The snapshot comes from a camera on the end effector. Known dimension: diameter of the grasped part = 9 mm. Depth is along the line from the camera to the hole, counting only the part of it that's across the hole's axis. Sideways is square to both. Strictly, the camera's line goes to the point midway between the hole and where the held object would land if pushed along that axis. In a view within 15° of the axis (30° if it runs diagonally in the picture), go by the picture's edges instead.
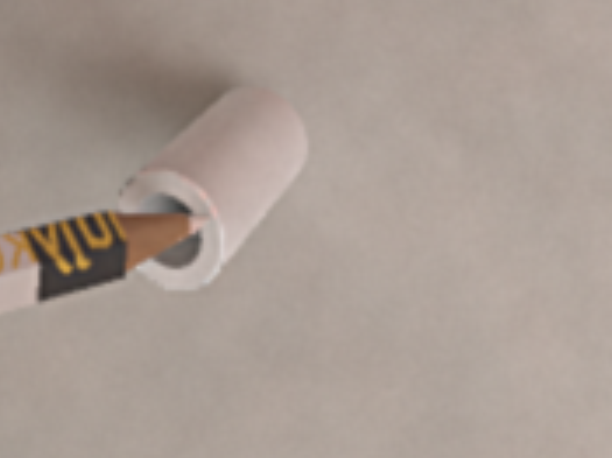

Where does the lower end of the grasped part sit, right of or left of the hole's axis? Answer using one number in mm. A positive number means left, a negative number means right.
-2.7
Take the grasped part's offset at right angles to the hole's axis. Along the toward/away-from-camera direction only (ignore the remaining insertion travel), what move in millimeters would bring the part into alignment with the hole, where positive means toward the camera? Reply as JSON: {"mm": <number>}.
{"mm": -6.3}
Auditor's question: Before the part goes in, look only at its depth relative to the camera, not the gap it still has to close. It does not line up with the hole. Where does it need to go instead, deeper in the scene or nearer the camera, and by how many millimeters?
Deeper in the scene, 6.3 mm
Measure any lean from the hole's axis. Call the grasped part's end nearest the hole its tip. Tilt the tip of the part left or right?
Left
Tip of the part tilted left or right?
Right
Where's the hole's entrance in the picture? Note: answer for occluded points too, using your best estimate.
[167, 230]
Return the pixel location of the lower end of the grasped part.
[208, 218]
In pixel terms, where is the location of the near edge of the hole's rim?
[188, 207]
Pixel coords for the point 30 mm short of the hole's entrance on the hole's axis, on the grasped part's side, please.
[63, 338]
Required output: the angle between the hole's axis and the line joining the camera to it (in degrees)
34
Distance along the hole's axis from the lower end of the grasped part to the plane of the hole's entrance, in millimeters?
0.3 mm
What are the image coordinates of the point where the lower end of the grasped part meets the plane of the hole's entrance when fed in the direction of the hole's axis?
[209, 217]
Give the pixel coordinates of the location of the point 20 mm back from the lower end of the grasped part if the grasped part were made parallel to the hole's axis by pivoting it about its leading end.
[147, 286]
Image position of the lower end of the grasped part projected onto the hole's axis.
[166, 231]
